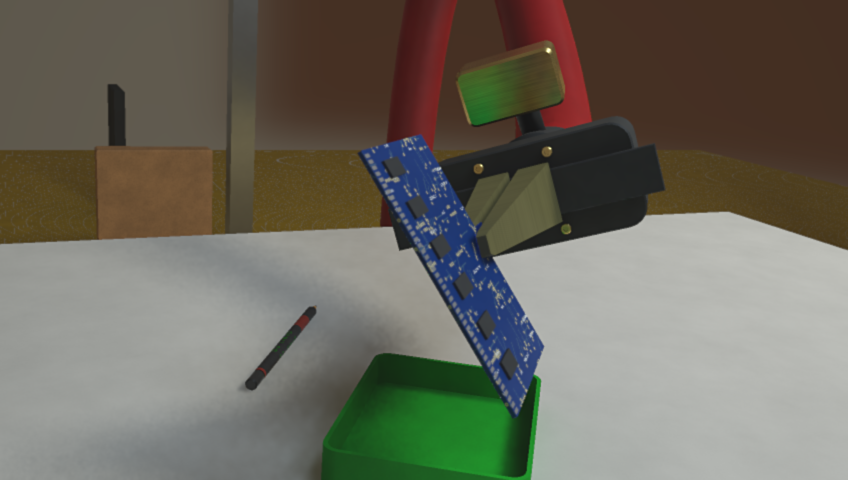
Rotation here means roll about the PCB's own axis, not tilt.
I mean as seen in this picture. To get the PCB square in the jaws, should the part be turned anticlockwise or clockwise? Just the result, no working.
Clockwise

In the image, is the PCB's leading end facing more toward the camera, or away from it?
Toward

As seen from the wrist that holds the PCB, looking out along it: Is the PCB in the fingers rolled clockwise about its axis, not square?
Yes
